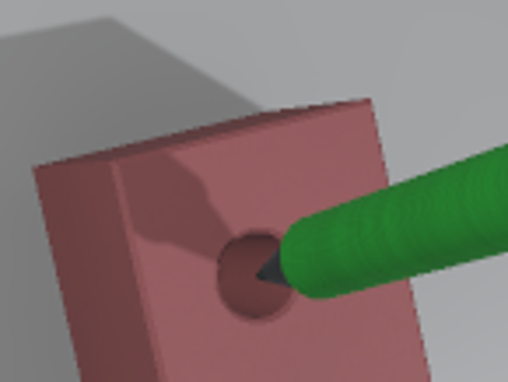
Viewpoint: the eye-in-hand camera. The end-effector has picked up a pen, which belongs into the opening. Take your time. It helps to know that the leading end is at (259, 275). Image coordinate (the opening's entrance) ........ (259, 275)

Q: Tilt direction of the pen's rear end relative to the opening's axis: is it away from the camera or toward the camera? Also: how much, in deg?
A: 0°
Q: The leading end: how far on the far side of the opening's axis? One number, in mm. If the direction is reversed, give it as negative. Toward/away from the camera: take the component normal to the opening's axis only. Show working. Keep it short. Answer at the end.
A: Leading end at (259, 275), opening at (259, 275)
Gap along the axis ≈ 0.2 mm
Pushed straight in, it lands at (258, 275)
Its miss has a component of 1.0 px toward the camera
Scale that way ≈ 7.96 px/mm
Offset = 1.0 / 7.96 = 0.1 mm
Final answer: -0.1
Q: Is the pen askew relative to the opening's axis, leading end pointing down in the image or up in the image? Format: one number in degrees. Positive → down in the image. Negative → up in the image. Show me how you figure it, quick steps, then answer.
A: Leading end at (259, 275)
30 mm back along its center line: (392, 234)
If it were straight, that would be at (387, 287)
The difference has a component of 53.6 px up in the image
At about 10.25 px/mm, that's 53.6 / 10.25 = 5.2 mm
Its rear end leans asin(5.2 / 30) = 10° that way, so its leading end points down in the image
Final answer: 10
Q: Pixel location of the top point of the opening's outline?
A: (264, 232)
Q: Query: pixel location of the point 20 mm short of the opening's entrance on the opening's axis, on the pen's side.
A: (340, 283)
